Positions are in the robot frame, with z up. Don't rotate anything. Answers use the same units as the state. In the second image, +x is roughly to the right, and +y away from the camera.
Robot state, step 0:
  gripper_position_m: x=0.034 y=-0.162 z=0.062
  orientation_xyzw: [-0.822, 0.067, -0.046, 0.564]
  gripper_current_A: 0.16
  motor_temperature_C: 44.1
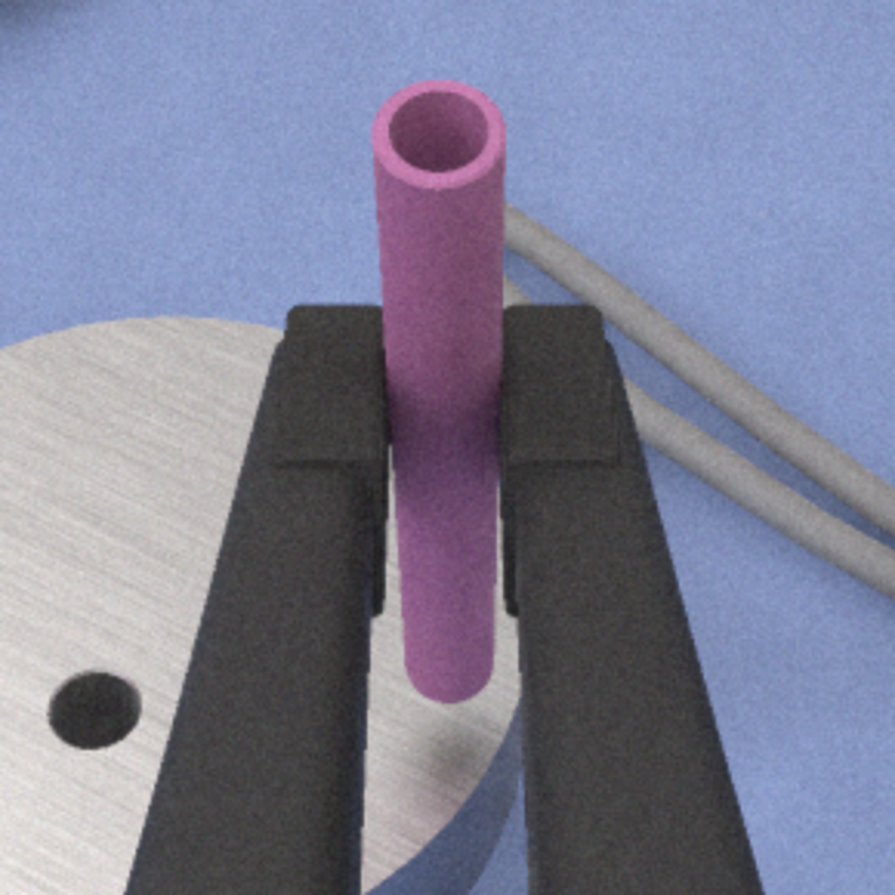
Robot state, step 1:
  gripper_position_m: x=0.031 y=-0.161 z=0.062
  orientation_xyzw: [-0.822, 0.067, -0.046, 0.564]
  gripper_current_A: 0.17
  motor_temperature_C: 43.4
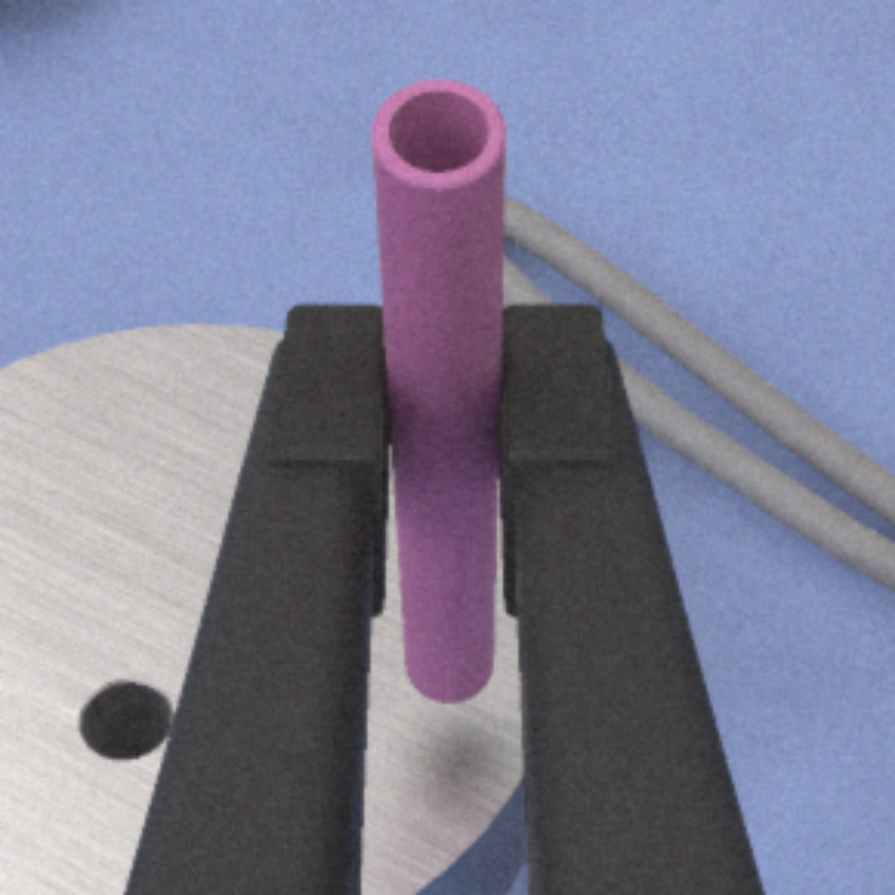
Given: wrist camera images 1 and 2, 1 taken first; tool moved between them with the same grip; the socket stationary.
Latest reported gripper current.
0.17 A
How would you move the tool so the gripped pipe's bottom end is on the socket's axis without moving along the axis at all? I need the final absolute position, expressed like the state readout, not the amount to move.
x=0.006 y=-0.157 z=0.062
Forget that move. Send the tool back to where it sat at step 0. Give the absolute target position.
x=0.034 y=-0.162 z=0.062
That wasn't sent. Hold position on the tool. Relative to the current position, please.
x=0.000 y=0.000 z=0.000
